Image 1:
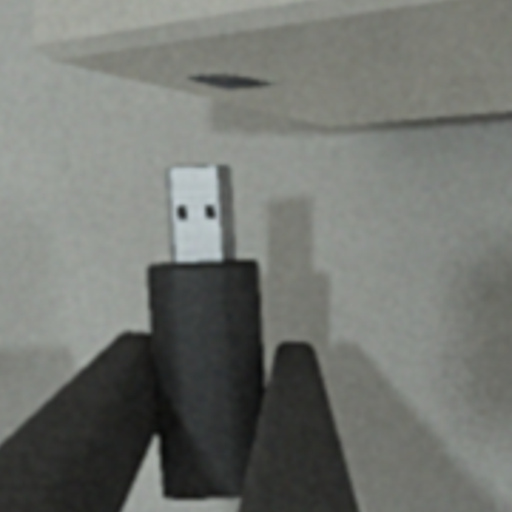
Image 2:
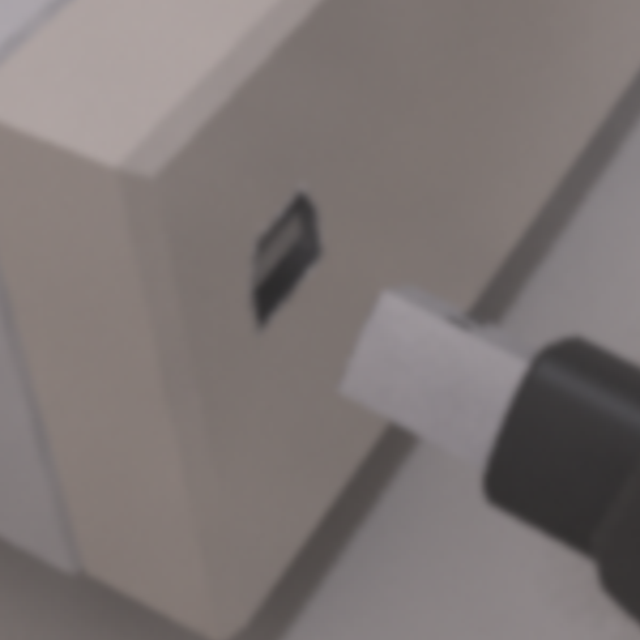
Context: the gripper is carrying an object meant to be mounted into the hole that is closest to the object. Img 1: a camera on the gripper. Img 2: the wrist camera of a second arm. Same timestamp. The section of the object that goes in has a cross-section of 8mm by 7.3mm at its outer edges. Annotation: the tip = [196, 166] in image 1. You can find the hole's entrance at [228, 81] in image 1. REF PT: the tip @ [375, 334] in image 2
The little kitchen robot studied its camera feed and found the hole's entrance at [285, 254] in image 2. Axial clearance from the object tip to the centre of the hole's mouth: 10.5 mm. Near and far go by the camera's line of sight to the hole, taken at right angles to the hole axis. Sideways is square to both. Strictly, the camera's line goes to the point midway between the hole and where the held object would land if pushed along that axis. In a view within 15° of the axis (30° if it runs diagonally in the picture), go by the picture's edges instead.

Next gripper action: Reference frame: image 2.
Swing the object's tail end 5° toward the top of the picture and 7° toward the viewer, pivoting on its tip. Twist it 42° anticlockwise, as seen from its tail end. Shift the object 2.8 mm toward the top of the picture and 3.1 mm away from the viewer. Then push it straight in.
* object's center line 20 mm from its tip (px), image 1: [206, 324]
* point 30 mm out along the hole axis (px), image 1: [214, 321]
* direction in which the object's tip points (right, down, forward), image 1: [-0.04, -0.99, -0.14]
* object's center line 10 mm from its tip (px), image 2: [501, 400]
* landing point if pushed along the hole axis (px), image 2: [252, 283]
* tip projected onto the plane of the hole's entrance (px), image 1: [201, 82]
